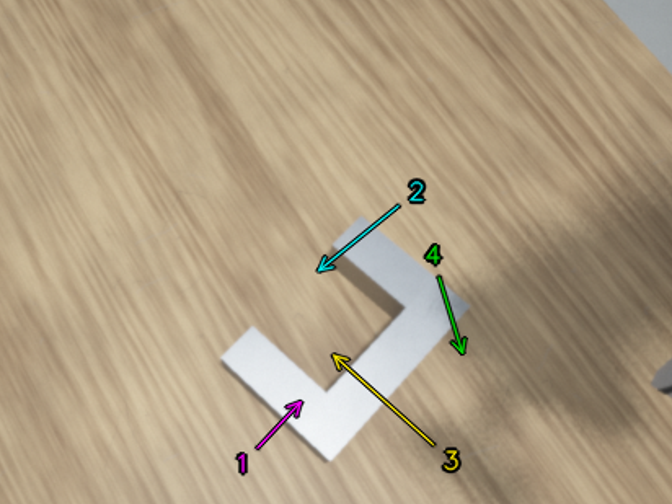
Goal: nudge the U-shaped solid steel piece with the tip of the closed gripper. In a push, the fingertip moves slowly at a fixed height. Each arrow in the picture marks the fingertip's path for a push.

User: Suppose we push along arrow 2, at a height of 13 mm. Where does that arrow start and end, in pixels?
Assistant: From [398, 205] to [319, 270]

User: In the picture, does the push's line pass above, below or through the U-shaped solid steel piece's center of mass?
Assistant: Above it

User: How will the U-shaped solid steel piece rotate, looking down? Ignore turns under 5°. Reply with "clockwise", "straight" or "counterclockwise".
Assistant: counterclockwise
